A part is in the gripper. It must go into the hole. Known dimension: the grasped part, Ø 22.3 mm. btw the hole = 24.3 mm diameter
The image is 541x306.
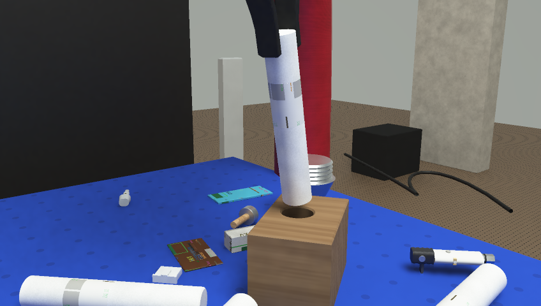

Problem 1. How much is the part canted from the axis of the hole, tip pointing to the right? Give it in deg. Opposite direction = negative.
+6

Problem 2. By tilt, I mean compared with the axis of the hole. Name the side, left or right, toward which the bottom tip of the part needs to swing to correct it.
left

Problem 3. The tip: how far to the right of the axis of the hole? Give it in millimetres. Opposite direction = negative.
-0.4

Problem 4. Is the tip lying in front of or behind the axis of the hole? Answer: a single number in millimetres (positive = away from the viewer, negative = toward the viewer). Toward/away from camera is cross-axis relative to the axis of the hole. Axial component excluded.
+2.1

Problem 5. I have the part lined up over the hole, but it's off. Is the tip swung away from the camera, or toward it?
Away from the camera.

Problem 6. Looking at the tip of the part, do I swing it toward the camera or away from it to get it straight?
Toward
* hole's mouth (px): (297, 211)
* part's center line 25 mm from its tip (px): (294, 170)
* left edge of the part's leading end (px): (284, 200)
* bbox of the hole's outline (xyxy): [281, 206, 313, 217]
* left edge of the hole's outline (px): (281, 211)
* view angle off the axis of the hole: 69°
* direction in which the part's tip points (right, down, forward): [0.12, 0.91, 0.40]

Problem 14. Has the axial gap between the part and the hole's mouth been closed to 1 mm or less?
no
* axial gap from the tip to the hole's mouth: 9.3 mm
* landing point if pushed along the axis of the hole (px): (297, 210)
